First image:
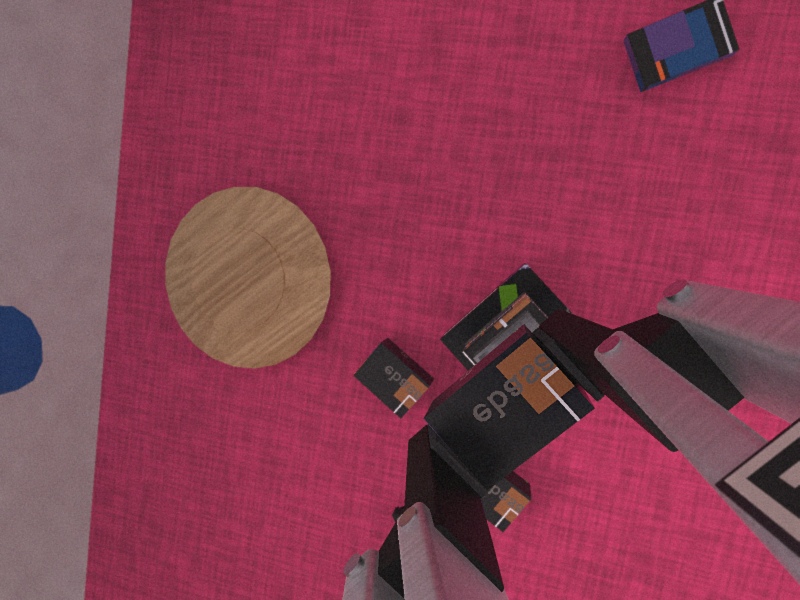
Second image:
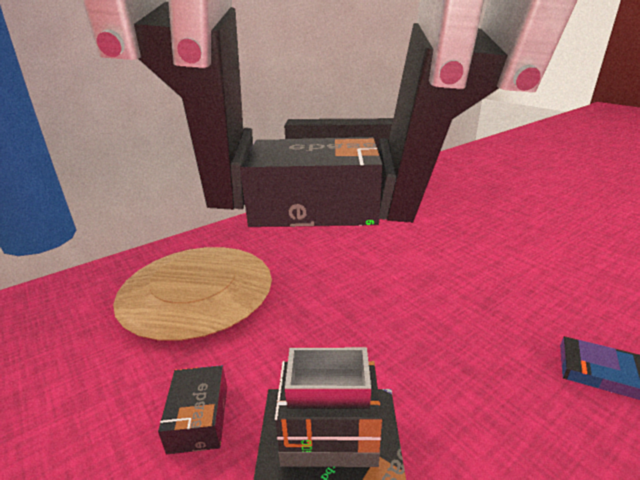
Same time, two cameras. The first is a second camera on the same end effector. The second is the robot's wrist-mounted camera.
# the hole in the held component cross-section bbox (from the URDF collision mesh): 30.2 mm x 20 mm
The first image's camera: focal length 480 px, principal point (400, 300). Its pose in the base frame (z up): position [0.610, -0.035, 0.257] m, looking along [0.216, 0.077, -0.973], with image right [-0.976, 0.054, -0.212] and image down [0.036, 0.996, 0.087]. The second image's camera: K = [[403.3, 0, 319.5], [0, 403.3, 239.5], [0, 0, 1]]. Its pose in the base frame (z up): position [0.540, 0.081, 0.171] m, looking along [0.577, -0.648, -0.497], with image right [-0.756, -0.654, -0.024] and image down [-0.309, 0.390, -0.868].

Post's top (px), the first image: (515, 352)
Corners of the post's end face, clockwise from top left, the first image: (473, 358), (527, 312), (559, 347), (503, 392)
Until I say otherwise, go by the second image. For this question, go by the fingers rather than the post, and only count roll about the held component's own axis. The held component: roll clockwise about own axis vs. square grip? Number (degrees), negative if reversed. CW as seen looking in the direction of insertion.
1
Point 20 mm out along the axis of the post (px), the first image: (516, 363)
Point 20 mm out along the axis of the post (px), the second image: (327, 324)
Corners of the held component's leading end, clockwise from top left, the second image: (261, 192), (370, 190), (379, 226), (247, 227)
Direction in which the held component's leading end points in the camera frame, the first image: [0.22, -0.09, 0.97]
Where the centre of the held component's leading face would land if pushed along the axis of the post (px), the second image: (319, 361)
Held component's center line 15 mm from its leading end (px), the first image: (505, 411)
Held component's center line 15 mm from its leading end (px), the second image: (312, 156)
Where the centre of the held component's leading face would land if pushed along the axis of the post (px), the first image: (505, 352)
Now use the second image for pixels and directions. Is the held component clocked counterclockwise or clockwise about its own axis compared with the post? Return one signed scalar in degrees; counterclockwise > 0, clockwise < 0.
0
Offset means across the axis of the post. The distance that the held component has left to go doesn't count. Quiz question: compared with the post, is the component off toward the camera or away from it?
Away from it
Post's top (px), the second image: (328, 366)
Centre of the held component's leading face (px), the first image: (506, 395)
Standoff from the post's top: 61.4 mm
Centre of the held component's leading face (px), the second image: (314, 207)
